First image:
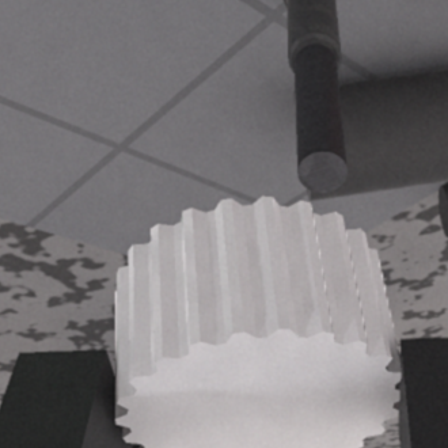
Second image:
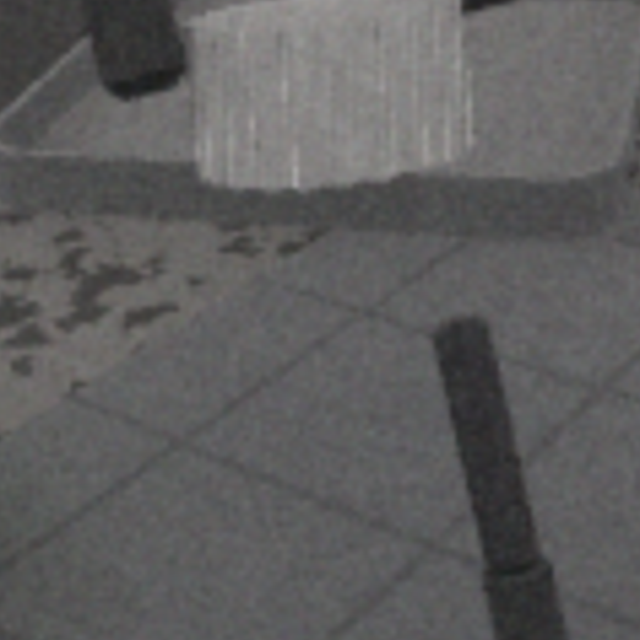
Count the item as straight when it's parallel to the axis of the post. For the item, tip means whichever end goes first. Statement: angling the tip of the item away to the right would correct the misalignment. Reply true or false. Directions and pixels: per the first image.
true

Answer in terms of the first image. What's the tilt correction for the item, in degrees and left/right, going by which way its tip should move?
5° right

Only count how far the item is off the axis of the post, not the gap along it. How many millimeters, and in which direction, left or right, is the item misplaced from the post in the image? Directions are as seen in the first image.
10.4 mm, left

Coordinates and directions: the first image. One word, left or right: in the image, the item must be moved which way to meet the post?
right

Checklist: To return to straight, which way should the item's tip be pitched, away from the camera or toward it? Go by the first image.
The tip should be pitched 8° away from the camera.

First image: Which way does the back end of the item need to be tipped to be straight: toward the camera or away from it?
The back end needs to be tipped toward the camera.
